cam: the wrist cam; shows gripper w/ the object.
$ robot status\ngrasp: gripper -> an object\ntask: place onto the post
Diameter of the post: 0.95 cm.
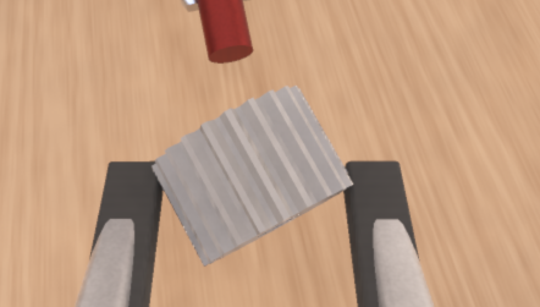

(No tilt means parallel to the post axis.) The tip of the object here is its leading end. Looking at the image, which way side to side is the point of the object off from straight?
Left
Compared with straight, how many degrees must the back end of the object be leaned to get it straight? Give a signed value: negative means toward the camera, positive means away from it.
-3°
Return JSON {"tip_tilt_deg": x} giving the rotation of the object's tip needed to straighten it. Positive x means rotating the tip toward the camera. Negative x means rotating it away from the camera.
{"tip_tilt_deg": -3}
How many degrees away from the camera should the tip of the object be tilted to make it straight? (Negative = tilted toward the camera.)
3°
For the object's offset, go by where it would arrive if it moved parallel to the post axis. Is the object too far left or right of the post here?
left
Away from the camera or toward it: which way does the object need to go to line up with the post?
toward
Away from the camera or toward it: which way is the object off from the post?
away
